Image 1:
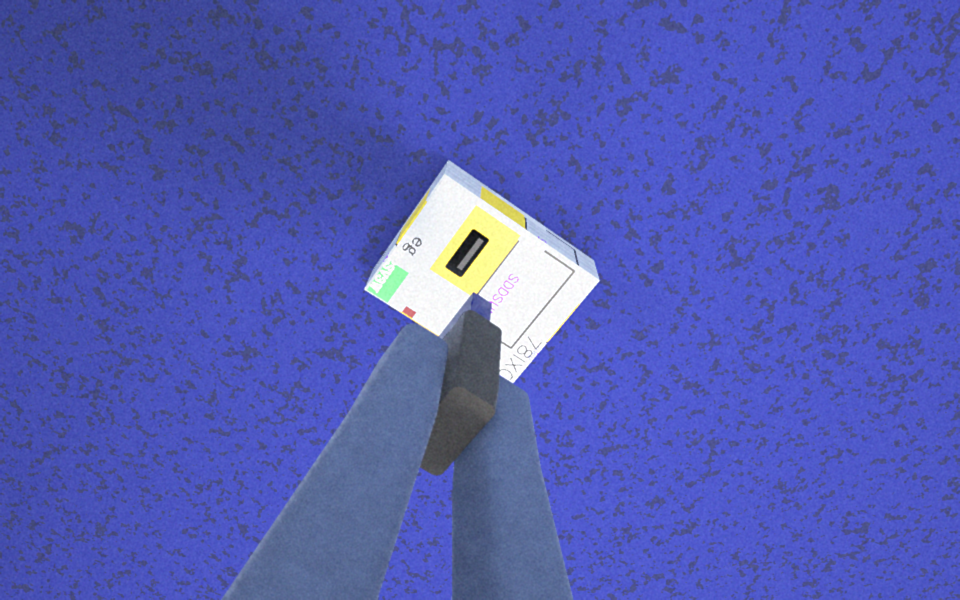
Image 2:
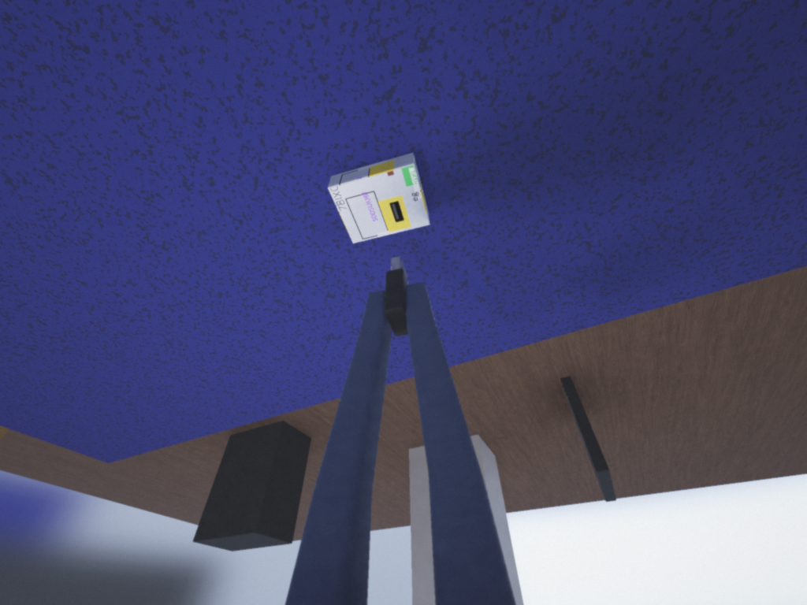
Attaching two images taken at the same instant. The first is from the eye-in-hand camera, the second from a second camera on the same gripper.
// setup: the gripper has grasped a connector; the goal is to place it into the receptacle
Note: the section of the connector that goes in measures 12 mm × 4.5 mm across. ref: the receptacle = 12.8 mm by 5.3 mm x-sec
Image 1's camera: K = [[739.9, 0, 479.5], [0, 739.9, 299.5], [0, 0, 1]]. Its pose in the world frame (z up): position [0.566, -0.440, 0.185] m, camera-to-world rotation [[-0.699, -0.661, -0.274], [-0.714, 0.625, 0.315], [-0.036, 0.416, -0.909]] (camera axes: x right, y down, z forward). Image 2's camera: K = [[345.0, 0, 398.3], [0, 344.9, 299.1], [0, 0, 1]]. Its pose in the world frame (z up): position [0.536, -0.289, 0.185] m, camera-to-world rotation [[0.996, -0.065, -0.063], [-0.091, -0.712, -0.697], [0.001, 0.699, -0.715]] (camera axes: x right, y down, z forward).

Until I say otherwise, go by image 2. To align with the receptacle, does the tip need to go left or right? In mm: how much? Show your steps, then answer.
Tip at (399, 266), receptacle at (396, 211)
Gap along the axis ≈ 43.8 mm
Pushed straight in, it lands at (399, 217)
Its miss has a component of 2.3 px right
Scale that way ≈ 1.79 px/mm
Offset = 2.3 / 1.79 = 1.3 mm
Final answer: Left, 1.3 mm

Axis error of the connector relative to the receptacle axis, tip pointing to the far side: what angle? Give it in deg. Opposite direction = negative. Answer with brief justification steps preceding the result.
If it were straight, the connector would be seen about 39° from end-on
It's seen about 37° from end-on
Its back end leans 39 - 37 = 2° to the near side, so its tip points to the far side
Final answer: 2

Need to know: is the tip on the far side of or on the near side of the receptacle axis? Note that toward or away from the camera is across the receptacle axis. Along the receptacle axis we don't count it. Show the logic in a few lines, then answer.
Image 2: tip at (399, 266), receptacle at (396, 211)
Image 1: tip at (465, 319), receptacle at (467, 253)
Let g be the gap along the axis, d the offset away from image 2's camera, and s the offset to the right in image 2
s ≈ 1.3 mm
In image 2 it looks 25.1 mm out along the axis: 0.5 g + 0.86 d - 0.01 s = 25.1
In image 1 it looks 12.6 mm out along the axis: 0.36 g - 0.68 d - 0.63 s = 12.6
Solving: g = 44.1 mm, d = 3.6 mm
Final answer: Far side

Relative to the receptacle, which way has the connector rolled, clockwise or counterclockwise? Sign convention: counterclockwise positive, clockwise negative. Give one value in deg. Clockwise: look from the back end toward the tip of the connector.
0
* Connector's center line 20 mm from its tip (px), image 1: (456, 375)
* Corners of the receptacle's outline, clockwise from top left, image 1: (472, 227), (490, 239), (461, 278), (443, 267)
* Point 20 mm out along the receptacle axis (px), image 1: (462, 285)
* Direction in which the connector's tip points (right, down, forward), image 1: [0.06, -0.44, 0.90]
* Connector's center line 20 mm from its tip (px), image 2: (399, 295)
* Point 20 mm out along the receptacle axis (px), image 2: (396, 232)
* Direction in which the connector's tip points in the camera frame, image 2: [0.01, -0.67, 0.74]
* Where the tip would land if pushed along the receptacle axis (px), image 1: (475, 241)

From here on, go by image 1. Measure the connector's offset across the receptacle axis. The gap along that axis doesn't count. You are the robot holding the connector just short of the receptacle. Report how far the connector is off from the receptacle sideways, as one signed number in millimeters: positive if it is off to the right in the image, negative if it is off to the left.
+1.5 mm

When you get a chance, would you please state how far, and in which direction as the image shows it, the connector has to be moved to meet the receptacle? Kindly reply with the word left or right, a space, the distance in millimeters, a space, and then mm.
left 1.5 mm
